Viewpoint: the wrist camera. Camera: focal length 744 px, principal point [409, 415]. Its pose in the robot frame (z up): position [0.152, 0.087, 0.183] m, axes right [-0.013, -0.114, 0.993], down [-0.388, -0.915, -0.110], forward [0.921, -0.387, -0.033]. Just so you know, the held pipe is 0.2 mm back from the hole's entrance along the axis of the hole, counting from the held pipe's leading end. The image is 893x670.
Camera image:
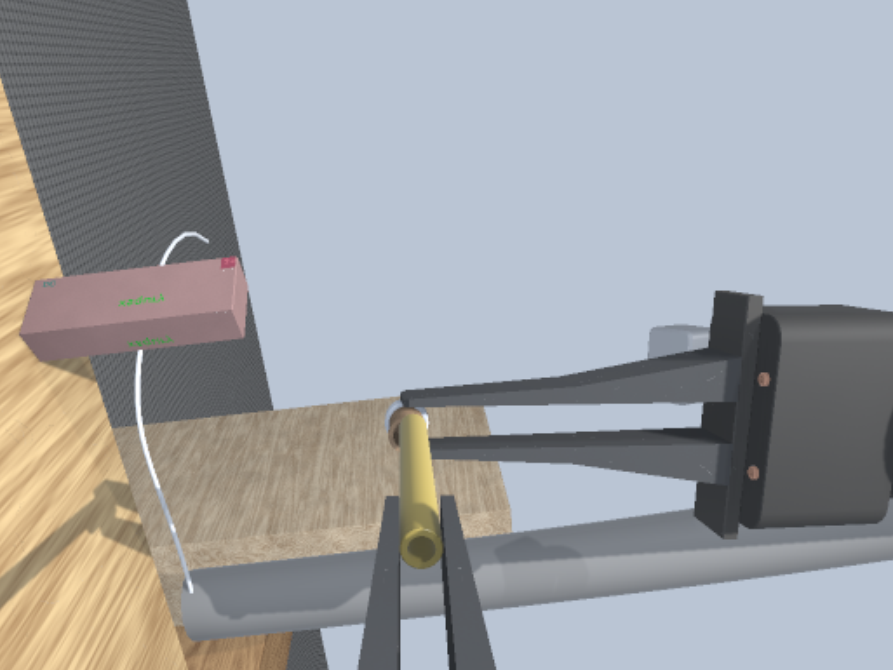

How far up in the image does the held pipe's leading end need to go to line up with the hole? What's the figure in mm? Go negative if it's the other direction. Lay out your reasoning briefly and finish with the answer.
Leading end at [413, 426], hole at [407, 435]
Gap along the axis ≈ 0.2 mm
Pushed straight in, it lands at [413, 426]
Its miss has a component of 9.1 px up in the image
Scale that way ≈ 2.86 px/mm
Offset = 9.1 / 2.86 = 3.2 mm
=> -3.2
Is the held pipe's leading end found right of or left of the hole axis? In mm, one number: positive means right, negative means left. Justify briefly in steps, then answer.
Leading end at [413, 426], hole at [407, 435]
Gap along the axis ≈ 0.2 mm
Pushed straight in, it lands at [413, 426]
Its miss has a component of 5.9 px right
Scale that way ≈ 2.96 px/mm
Offset = 5.9 / 2.96 = 2.0 mm
=> 2.0
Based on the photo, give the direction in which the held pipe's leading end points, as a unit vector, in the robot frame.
[0.99, -0.16, -0.02]
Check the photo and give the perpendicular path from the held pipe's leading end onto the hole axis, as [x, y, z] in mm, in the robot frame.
[-0.5, -2.9, -2.4]
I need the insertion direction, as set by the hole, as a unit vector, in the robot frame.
[0.99, -0.16, -0.02]
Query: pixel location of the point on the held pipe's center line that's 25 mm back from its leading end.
[414, 447]
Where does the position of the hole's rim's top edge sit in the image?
[407, 422]
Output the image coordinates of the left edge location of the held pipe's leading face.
[399, 426]
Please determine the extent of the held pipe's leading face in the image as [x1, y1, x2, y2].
[399, 413, 426, 439]
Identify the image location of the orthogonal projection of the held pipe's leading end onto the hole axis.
[407, 435]
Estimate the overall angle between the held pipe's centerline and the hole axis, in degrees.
0
